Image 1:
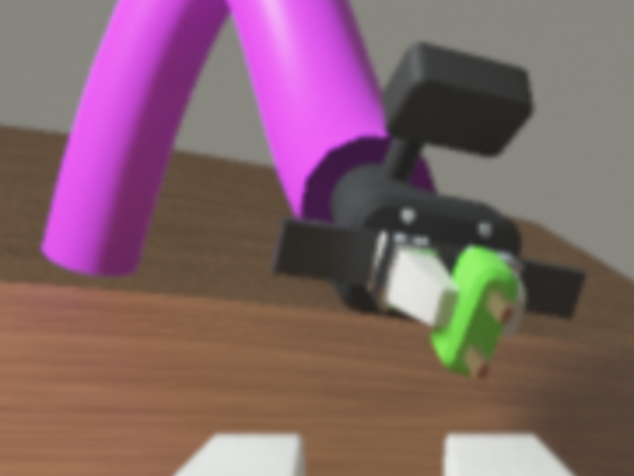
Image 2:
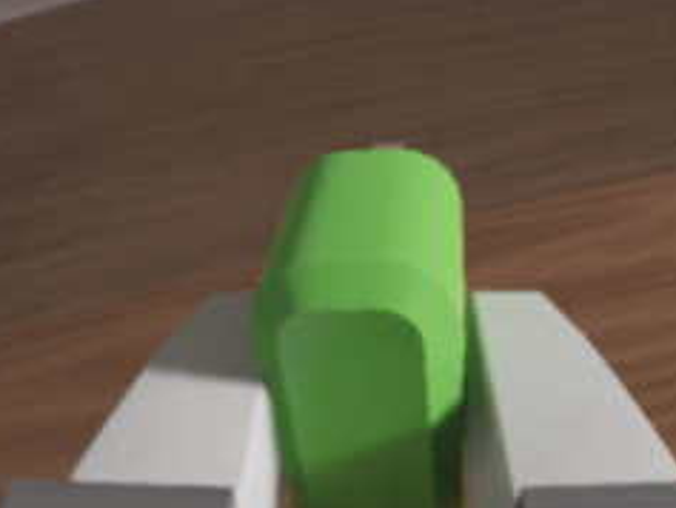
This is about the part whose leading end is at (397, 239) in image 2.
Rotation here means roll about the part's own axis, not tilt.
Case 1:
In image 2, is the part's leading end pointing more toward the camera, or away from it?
Away
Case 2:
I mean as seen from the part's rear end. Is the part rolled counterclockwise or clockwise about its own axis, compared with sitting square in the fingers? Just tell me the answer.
Counterclockwise
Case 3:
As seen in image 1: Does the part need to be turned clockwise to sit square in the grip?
No
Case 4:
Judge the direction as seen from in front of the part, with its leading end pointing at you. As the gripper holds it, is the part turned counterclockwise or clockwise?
Clockwise
